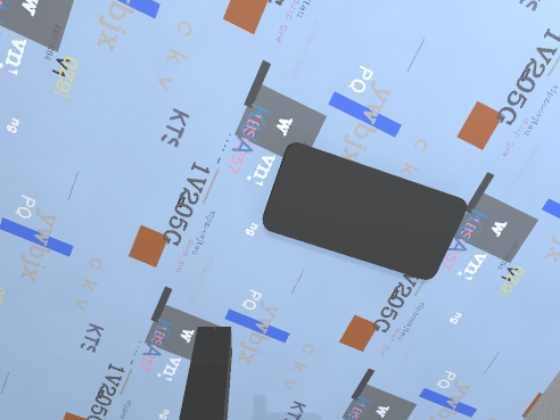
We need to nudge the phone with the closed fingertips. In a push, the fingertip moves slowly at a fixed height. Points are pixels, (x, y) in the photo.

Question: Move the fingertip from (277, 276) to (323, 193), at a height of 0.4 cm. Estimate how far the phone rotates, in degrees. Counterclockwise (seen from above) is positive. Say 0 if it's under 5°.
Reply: -26
